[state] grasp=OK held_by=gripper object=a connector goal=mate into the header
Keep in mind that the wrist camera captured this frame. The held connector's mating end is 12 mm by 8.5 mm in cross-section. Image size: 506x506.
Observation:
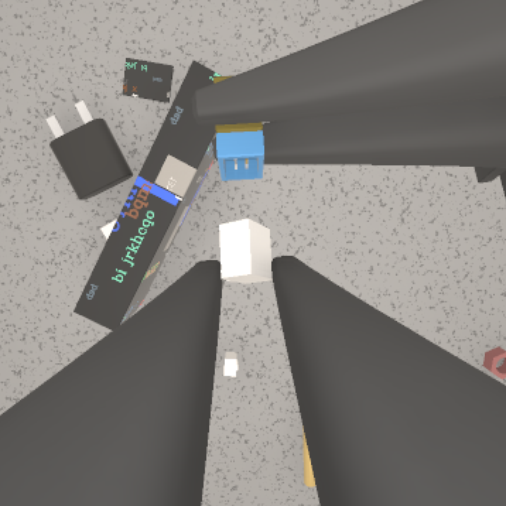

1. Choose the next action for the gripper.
Twist the connector 28° clockwise, as seen from its rear end. Then push it straight in.
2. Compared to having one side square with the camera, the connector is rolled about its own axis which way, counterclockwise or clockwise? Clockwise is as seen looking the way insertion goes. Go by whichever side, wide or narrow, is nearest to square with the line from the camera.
counterclockwise
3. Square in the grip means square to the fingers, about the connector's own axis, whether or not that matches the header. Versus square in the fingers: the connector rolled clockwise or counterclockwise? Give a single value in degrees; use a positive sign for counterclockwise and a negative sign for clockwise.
28
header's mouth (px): x=241, y=168
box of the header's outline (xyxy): [222, 157, 258, 179]
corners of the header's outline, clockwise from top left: x=222, y=159, x=258, y=157, x=257, y=177, x=226, y=179
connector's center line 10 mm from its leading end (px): x=247, y=263
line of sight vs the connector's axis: 74°
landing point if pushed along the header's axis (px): x=241, y=168
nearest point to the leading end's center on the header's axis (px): x=244, y=226
